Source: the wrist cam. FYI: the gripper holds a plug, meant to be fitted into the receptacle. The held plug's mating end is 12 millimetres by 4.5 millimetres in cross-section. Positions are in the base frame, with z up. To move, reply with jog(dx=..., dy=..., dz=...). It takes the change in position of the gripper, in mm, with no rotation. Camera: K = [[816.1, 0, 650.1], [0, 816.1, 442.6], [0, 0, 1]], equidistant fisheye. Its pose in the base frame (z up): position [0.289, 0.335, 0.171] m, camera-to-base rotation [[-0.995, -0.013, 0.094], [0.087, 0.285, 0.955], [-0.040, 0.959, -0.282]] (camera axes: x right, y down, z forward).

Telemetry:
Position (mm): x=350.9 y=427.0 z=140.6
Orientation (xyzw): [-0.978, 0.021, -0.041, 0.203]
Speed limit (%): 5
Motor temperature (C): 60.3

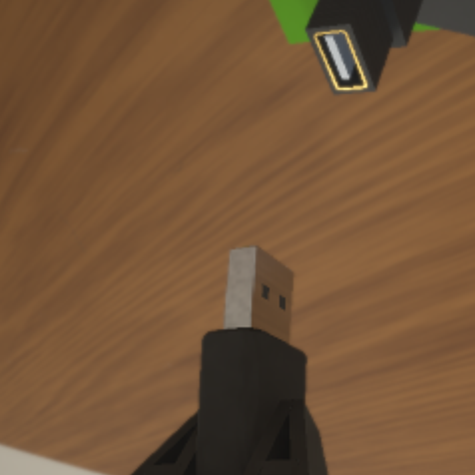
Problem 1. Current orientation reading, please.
[-0.978, 0.021, -0.041, 0.203]
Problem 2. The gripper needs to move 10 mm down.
jog(dx=0.0, dy=0.0, dz=-10.0)
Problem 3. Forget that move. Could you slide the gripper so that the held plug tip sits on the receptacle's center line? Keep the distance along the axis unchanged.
jog(dx=-3.8, dy=-2.5, dz=-0.2)
